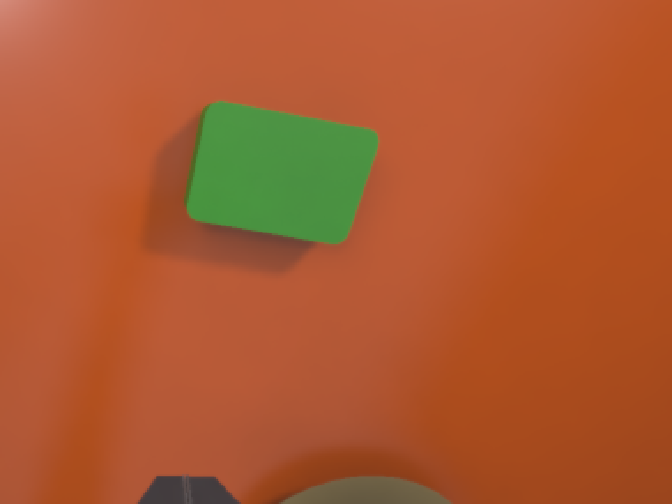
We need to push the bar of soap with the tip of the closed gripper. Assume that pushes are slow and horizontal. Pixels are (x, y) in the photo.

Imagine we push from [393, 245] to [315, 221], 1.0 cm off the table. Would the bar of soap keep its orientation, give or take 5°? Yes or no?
No

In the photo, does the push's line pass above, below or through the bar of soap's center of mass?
Below it

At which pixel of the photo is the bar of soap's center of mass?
[274, 174]

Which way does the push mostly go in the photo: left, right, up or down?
left
